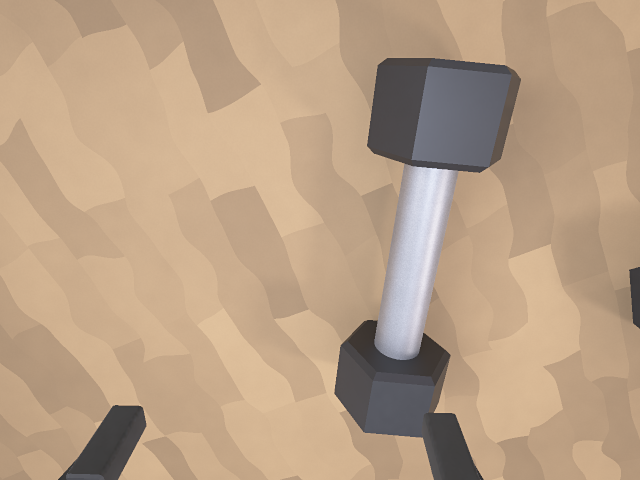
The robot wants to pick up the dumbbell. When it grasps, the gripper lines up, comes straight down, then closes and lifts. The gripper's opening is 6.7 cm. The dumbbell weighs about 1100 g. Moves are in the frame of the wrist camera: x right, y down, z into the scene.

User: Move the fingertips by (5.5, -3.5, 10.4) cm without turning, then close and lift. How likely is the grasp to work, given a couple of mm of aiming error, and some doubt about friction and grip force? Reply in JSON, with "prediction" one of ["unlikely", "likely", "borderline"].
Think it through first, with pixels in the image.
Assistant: Open fingertips: (345, 256) and (479, 258)
Their height above the table: 2.2 cm
Way in: clear.
The fingers overlap it by 1.6 cm from their tips.
Width at the pads: 2.4 cm
Once gripped, the pads press on it about 5° from head-on.
Weight: about 1100 g
Center of mass: (413, 260), 0.0 cm horizontally from the middle of where it's gripped
The pads can hold that.
Answer: {"prediction": "likely"}
